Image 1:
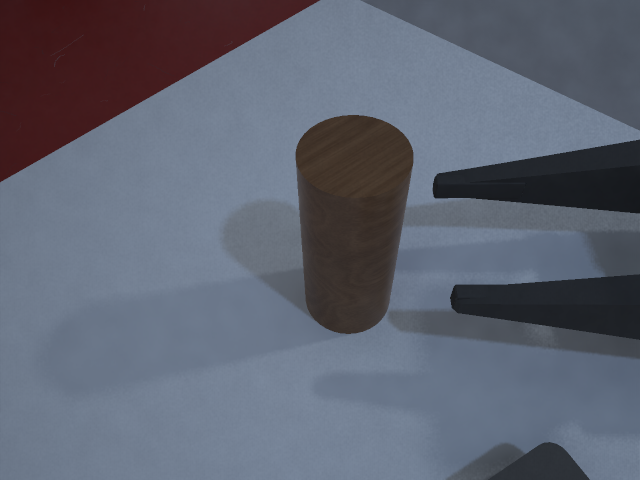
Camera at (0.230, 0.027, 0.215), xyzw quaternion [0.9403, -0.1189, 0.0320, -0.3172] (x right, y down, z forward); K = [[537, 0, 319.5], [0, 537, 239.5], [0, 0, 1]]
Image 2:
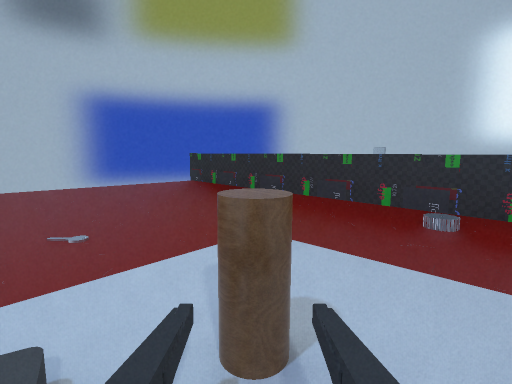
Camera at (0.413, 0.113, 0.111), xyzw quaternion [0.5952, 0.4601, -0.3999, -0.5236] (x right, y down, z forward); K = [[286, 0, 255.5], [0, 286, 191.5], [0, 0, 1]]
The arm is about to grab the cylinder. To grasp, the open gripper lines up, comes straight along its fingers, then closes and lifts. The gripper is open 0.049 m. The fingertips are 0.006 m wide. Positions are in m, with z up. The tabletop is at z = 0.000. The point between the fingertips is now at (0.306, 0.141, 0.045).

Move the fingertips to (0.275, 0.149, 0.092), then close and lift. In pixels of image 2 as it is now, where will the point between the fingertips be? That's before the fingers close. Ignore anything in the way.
(252, 191)

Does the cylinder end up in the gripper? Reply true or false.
true

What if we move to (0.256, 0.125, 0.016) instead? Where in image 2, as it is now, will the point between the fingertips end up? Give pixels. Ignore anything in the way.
(205, 318)

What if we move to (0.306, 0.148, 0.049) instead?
(268, 303)
